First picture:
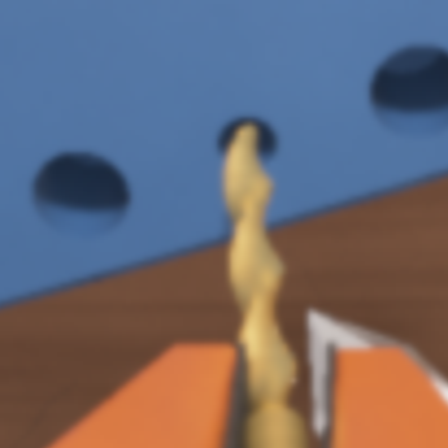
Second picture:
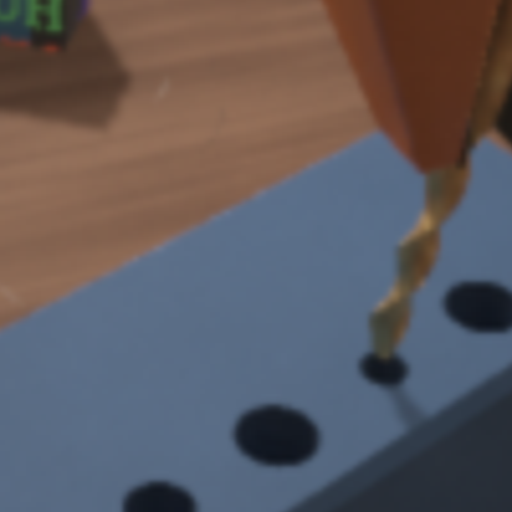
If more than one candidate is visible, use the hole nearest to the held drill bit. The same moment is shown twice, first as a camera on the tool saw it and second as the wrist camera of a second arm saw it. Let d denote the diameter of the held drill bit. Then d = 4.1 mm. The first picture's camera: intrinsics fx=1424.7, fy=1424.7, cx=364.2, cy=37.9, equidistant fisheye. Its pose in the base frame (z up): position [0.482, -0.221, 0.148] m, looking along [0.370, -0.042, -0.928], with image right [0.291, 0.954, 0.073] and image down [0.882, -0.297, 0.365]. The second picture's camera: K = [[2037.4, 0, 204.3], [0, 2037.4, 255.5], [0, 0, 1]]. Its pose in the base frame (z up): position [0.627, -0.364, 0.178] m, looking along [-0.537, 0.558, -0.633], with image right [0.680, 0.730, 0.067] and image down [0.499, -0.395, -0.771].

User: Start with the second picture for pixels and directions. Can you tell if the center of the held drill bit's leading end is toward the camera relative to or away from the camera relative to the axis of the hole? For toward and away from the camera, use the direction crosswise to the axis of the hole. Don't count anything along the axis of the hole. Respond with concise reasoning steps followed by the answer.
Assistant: The second picture: leading end at [379, 344], hole at [384, 368]
The first picture: leading end at [244, 144], hole at [247, 145]
Let g be the gap along the axis, d the offset away from the second picture's camera, and s the offset to the right in the second picture
s ≈ -0.9 mm
In the second picture it looks 2.3 mm out along the axis: 0.75 g + 0.67 d = 2.3
In the first picture it looks -0.1 mm out along the axis: 0.43 g - 0.75 d + 0.5 s = -0.1
Solving: g = 2.3 mm, d = 0.9 mm
=> Away
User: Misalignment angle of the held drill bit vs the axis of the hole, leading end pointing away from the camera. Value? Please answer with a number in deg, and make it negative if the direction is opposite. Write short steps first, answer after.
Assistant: If it were straight, the held drill bit would be seen about 49° from end-on
It's seen about 43° from end-on
Its back end leans 49 - 43 = 6° toward the camera, so its leading end points away from the camera
=> 6
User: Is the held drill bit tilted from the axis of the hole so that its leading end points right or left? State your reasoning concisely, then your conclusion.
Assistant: Leading end at [379, 344]
30 mm back along its center line: [463, 138]
If it were straight, that would be at [418, 104]
The difference has a component of 49.8 px right
At about 10.88 px/mm, that's 49.8 / 10.88 = 4.6 mm
Its back end leans asin(4.6 / 30) = 9° that way, so its leading end points left
=> Left
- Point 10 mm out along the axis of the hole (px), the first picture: [247, 199]
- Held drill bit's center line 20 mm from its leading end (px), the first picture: [260, 304]
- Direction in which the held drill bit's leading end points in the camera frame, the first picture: [-0.13, -0.53, 0.84]
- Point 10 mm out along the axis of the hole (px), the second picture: [396, 294]
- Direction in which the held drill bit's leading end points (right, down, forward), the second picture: [-0.20, 0.66, 0.72]
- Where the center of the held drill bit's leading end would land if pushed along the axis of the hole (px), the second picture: [376, 361]
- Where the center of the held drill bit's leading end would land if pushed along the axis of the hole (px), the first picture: [244, 132]
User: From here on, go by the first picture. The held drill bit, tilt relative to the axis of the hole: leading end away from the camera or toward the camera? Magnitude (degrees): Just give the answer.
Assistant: 10° toward
